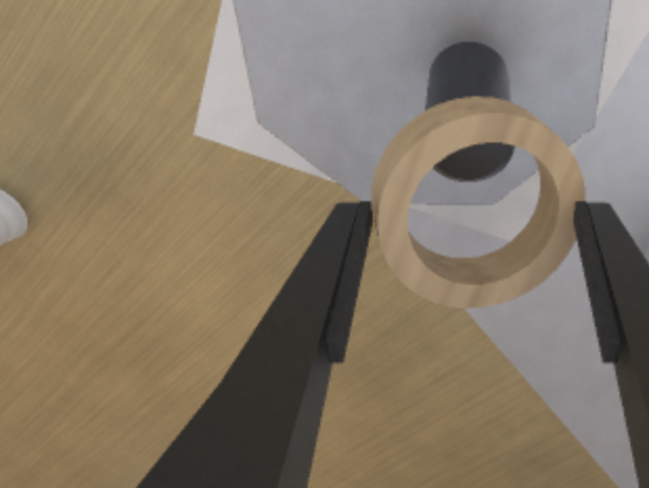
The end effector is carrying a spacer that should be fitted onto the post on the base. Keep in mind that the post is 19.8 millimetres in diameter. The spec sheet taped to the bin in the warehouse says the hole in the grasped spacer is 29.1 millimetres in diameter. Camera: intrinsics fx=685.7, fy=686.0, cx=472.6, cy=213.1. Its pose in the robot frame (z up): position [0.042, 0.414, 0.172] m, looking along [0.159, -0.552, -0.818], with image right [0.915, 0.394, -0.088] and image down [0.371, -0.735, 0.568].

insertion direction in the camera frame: [0.00, -0.60, 0.80]
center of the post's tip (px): (468, 148)

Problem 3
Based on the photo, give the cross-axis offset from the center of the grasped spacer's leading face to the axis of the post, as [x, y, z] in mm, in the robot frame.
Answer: [-2.1, 3.3, 0.2]

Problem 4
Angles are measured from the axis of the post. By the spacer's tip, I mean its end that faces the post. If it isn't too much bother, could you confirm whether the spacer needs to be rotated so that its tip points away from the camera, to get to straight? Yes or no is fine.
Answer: No

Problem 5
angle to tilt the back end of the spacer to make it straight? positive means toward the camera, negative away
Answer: -12°

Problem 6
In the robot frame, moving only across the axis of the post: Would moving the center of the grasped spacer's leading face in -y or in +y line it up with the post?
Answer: +y
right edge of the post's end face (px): (505, 149)
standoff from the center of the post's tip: 10.9 mm
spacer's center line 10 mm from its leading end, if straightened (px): (470, 224)

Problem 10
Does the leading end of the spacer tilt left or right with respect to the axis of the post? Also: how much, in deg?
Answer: left, 14°

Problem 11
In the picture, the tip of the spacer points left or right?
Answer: left
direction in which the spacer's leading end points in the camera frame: [-0.24, -0.42, 0.88]
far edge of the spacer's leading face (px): (474, 279)

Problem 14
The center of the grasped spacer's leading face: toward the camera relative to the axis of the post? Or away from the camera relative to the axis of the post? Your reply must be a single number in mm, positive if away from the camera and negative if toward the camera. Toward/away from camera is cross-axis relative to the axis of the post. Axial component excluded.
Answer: 3.8

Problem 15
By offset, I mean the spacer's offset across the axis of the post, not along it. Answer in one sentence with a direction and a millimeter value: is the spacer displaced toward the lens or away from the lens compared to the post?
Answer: It is displaced 3.8 mm away from the lens.
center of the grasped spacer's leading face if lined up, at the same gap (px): (467, 177)
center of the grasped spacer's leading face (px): (471, 193)

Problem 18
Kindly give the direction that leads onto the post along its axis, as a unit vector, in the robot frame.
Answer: [-0.10, 0.00, -1.00]
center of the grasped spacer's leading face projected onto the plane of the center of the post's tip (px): (471, 164)

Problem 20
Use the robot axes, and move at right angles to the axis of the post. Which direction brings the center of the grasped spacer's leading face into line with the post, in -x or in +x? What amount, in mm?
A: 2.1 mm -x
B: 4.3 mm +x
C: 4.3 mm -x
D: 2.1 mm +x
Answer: A
